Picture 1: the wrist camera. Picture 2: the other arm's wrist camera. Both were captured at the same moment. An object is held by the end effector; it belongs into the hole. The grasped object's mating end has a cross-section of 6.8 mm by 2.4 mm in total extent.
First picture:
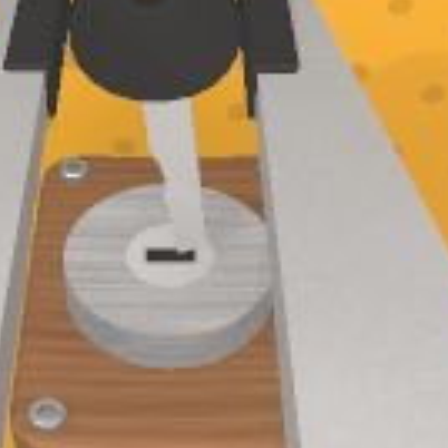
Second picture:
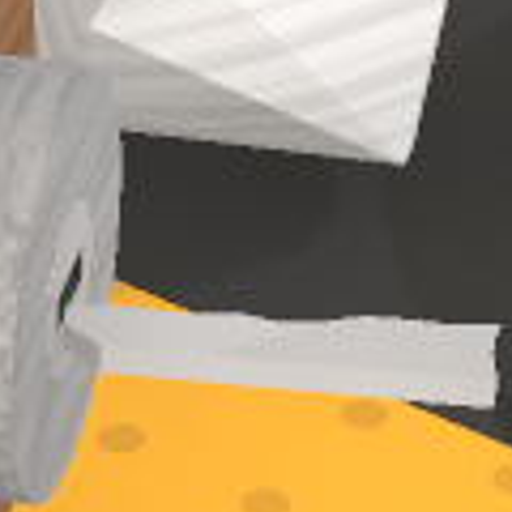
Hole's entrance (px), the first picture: [170, 255]
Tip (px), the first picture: [184, 246]
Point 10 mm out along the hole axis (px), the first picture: [170, 210]
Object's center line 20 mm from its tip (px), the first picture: [171, 150]
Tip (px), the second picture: [65, 326]
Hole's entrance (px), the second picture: [69, 290]
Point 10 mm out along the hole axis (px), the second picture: [205, 308]
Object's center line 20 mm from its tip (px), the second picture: [344, 351]
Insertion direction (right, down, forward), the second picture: [-0.96, -0.18, 0.23]
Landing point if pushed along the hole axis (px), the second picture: [61, 326]
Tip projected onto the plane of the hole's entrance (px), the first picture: [184, 247]
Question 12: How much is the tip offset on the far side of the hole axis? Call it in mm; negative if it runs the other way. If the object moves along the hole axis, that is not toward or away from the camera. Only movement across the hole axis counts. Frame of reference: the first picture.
+2
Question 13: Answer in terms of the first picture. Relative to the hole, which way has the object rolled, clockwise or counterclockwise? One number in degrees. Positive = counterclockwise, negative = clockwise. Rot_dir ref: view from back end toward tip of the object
0.0
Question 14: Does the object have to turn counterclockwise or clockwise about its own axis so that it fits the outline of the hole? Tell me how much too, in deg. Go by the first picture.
0.0°
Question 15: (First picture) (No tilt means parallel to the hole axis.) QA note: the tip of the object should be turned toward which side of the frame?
Left
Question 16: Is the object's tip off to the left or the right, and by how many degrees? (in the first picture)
The right, 5.6°
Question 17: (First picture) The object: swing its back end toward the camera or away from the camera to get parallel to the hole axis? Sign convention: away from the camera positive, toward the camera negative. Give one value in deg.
-0.6
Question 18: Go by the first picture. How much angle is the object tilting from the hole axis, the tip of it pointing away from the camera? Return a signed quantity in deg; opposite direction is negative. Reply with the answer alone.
-0.6
